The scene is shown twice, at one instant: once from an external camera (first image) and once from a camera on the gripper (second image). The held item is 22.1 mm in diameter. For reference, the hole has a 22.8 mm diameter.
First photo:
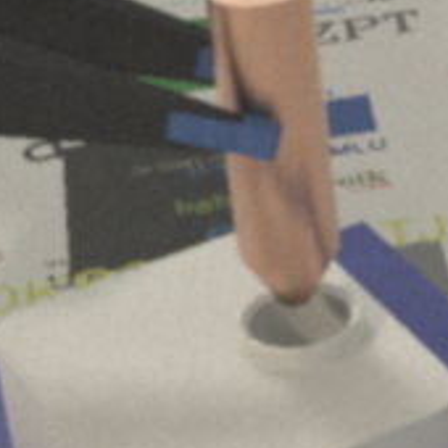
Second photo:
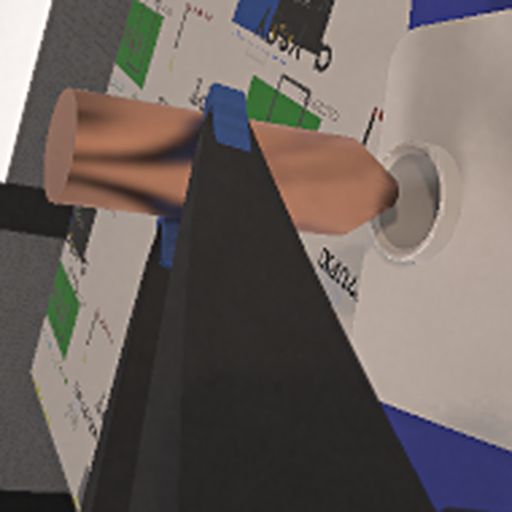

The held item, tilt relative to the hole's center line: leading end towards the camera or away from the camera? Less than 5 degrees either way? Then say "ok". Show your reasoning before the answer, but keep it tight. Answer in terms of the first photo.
If it were straight, the held item would be seen about 57° from end-on
It's seen about 59° from end-on
Its back end leans 59 - 57 = 2° away from the camera, so its leading end points towards the camera
Answer: ok
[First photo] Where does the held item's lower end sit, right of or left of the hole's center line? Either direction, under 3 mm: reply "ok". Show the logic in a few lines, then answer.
Leading end at [295, 298], hole at [299, 314]
Gap along the axis ≈ 5.1 mm
Pushed straight in, it lands at [298, 317]
Its miss has a component of 1.4 px left
Scale that way ≈ 4.59 px/mm
Offset = 1.4 / 4.59 = 0.3 mm
Answer: ok
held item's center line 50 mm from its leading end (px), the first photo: [271, 99]
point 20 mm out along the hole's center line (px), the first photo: [289, 238]
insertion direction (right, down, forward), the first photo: [0.01, 0.89, 0.46]
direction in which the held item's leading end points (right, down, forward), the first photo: [0.01, 0.91, 0.43]
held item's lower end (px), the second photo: [389, 192]
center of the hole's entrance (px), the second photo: [403, 199]
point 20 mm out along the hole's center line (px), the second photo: [334, 188]
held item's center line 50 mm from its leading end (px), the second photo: [191, 164]
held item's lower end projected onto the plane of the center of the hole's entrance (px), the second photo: [406, 195]
